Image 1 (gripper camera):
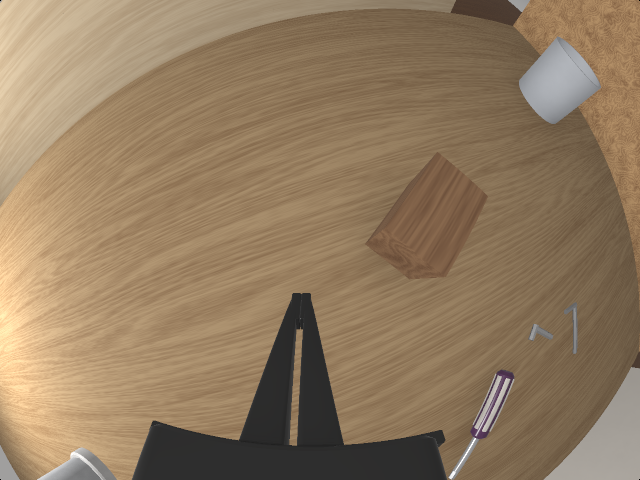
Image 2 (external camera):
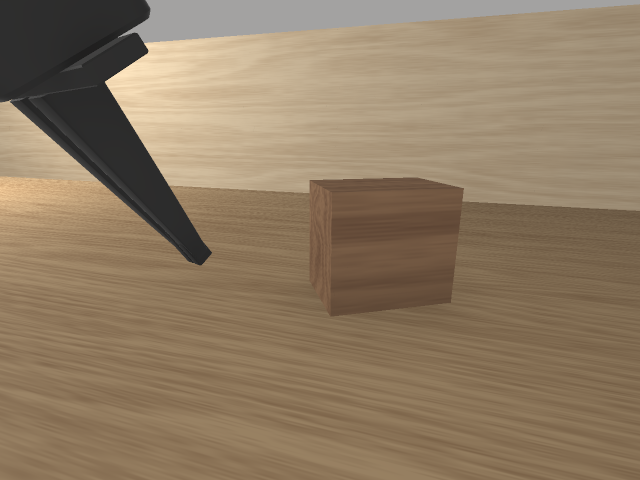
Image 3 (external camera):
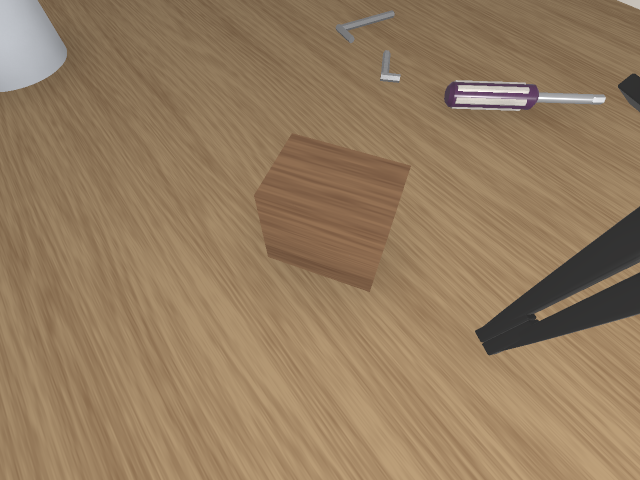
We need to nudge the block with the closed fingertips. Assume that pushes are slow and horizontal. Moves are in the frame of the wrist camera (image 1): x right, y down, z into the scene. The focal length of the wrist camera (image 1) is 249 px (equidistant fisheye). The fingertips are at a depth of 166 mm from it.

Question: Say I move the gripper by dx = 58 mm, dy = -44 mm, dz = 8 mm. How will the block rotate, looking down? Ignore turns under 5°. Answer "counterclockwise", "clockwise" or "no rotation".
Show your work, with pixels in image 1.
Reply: The push goes from [301, 298] to [383, 234].
In image 1, it goes mostly right.
The center of mass is at [424, 221]. Projected to the push's height, it's at [416, 226].
The push's line passes above the center of mass.
Pushing right, above the center of mass, turns it clockwise.
Answer: clockwise
